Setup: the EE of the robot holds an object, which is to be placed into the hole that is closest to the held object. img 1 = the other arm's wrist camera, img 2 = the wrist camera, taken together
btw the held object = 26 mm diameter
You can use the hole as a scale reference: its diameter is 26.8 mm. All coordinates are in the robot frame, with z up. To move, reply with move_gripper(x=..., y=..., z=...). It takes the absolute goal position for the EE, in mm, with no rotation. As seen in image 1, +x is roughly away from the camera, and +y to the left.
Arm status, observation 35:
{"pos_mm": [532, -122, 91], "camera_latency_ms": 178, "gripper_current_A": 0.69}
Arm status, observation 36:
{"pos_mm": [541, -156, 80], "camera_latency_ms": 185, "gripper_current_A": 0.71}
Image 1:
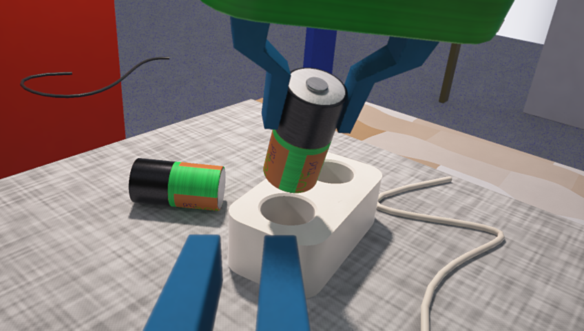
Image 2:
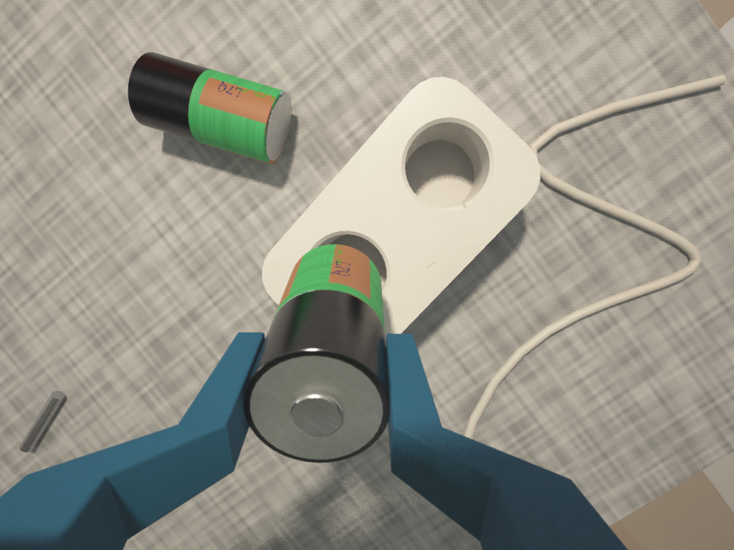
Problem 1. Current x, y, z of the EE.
[541, -156, 80]
